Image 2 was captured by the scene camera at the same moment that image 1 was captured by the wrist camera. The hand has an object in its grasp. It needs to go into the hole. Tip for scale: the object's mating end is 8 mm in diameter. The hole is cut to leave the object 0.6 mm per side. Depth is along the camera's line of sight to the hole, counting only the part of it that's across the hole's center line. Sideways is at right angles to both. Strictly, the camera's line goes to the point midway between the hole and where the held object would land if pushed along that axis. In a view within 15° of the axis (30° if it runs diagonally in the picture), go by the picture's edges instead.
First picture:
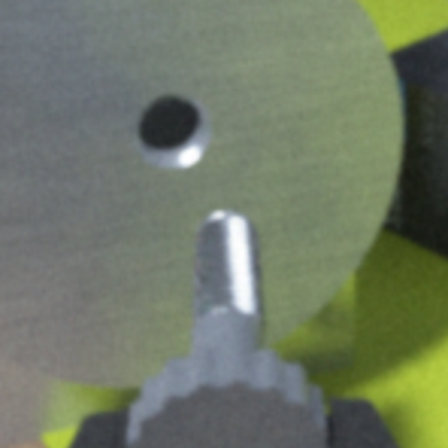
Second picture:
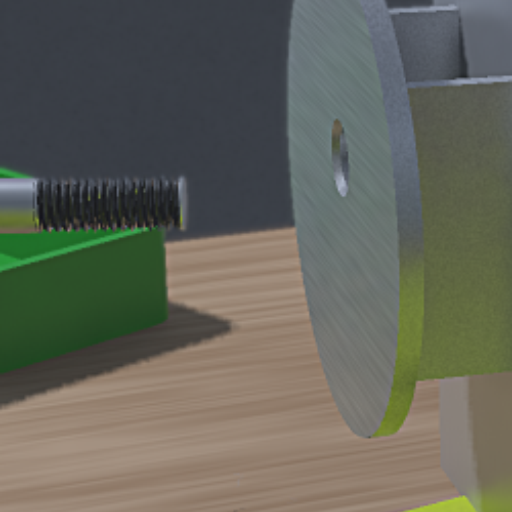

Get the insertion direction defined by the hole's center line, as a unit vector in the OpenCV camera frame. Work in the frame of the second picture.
[0.93, -0.10, 0.34]

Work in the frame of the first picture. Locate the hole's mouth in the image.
(172, 131)

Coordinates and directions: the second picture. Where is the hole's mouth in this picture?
(340, 157)

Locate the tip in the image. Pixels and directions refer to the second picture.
(185, 203)

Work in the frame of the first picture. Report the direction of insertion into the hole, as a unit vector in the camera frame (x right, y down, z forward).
[-0.29, -0.33, 0.90]

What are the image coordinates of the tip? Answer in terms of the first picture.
(227, 238)

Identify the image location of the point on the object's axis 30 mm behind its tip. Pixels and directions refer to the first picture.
(228, 398)

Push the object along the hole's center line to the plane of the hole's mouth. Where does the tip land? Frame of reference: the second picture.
(343, 190)

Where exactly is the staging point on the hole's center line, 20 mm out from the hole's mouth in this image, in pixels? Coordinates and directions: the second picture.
(201, 168)

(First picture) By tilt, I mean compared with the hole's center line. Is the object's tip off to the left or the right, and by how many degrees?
The right, 13°

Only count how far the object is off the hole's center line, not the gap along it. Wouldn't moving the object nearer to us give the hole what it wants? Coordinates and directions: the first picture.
Yes

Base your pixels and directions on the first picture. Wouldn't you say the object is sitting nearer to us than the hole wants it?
No

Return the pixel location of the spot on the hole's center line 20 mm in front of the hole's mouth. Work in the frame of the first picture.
(206, 197)

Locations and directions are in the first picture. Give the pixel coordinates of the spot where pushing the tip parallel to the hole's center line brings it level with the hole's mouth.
(187, 158)

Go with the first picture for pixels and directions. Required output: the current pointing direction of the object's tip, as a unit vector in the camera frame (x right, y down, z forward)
[-0.05, -0.35, 0.93]

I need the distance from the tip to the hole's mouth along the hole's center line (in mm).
22.8 mm
